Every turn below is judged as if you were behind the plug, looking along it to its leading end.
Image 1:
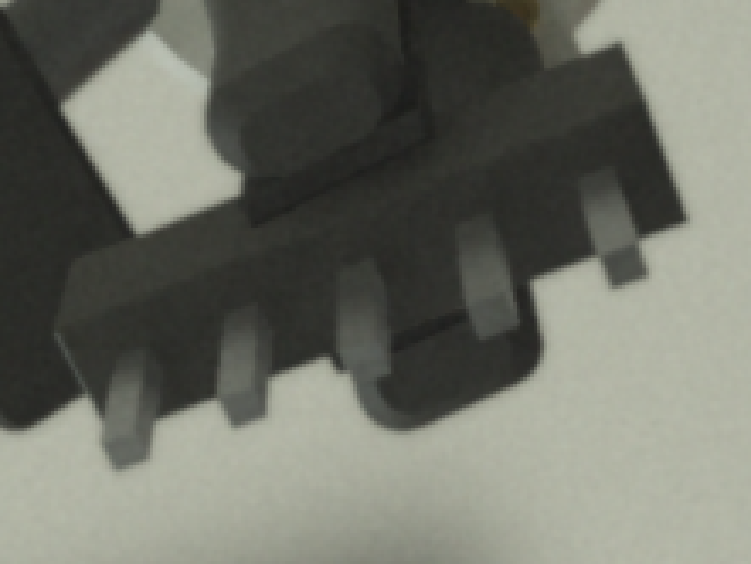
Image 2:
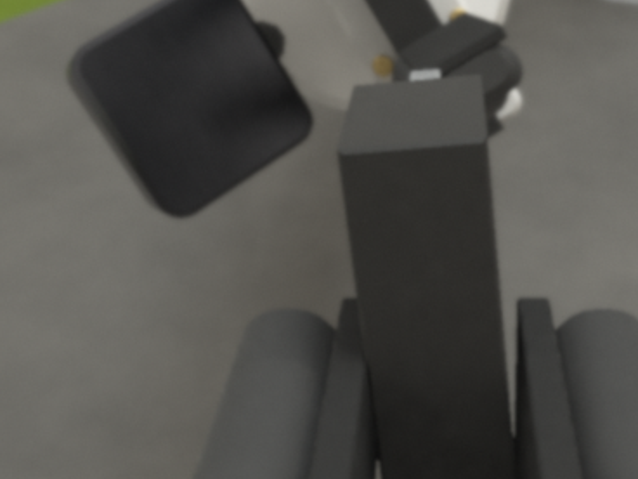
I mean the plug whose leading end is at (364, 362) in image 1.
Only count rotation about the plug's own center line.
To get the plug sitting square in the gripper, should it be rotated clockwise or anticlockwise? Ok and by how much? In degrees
Clockwise, 5.3 deg
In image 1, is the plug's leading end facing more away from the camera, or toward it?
Toward
